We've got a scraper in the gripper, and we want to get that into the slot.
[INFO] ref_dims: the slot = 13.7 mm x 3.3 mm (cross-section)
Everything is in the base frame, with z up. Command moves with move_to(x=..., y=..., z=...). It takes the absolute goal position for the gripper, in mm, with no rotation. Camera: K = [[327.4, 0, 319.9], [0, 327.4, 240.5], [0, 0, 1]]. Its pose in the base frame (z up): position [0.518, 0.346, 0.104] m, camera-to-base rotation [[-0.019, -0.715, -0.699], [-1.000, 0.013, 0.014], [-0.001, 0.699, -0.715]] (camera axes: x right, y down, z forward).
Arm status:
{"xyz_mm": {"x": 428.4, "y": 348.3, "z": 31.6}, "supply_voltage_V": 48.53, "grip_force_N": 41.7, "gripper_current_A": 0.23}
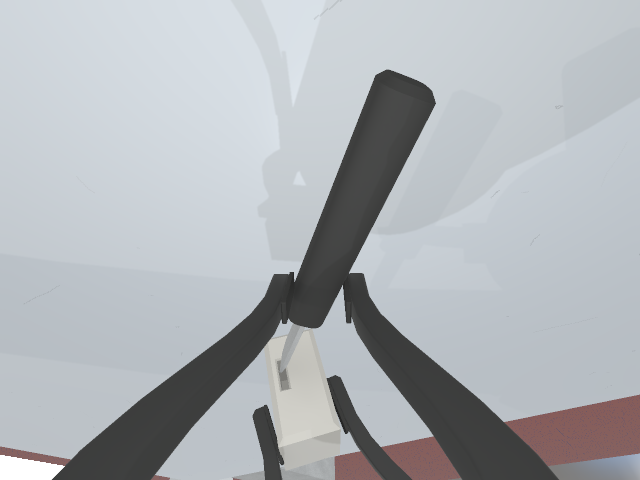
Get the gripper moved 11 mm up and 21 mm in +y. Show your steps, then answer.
Now at {"x": 428.4, "y": 348.3, "z": 31.6}
Move by {"x": 0.0, "y": 21.0, "z": 11.0}
x: 428.4 + 0.0 = 428.4
y: 348.3 + 21.0 = 369.3
z: 31.6 + 11.0 = 42.6
Answer: move_to(x=428.4, y=369.3, z=42.6)
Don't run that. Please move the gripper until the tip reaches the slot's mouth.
move_to(x=422.8, y=348.3, z=33.9)
